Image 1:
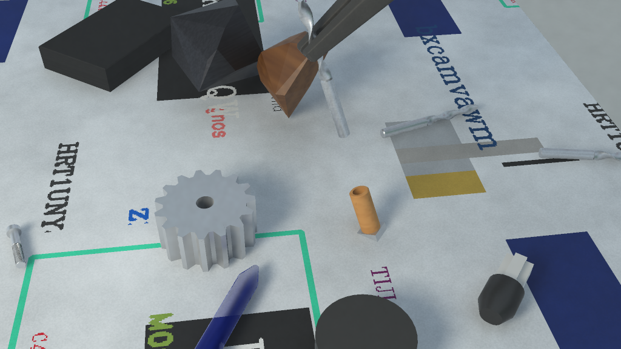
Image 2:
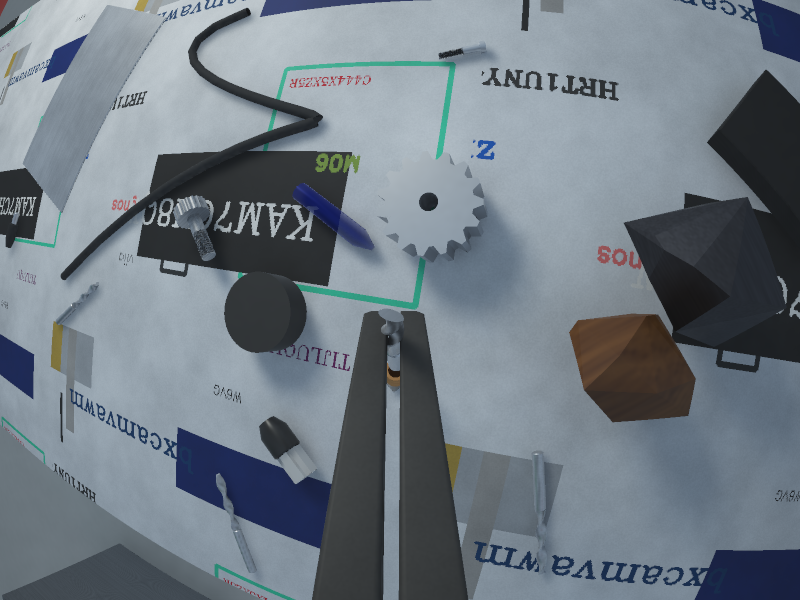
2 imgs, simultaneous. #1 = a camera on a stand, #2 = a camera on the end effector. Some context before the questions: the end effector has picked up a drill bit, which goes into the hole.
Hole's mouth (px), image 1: [358, 190]
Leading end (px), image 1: [344, 135]
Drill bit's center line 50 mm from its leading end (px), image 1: [308, 25]
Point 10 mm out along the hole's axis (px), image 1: [352, 172]
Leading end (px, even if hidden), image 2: [396, 363]
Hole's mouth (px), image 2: [395, 370]
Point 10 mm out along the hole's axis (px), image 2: [395, 366]
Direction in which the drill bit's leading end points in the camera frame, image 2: [0.01, 0.30, 0.96]
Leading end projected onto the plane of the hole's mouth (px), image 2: [395, 374]
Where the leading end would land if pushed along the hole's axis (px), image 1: [362, 189]

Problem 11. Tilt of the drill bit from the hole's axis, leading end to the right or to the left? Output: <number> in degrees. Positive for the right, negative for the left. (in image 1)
0

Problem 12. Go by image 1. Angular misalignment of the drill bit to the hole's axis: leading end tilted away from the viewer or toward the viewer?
Away

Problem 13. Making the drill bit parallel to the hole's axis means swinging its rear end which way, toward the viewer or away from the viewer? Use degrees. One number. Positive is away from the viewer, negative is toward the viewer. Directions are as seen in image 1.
2

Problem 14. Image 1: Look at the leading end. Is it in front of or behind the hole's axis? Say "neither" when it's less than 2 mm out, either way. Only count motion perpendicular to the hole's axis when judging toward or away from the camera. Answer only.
neither

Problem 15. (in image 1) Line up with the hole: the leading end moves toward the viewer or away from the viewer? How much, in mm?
Toward, 0.4 mm

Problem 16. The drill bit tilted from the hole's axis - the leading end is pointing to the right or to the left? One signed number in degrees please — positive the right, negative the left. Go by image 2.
1
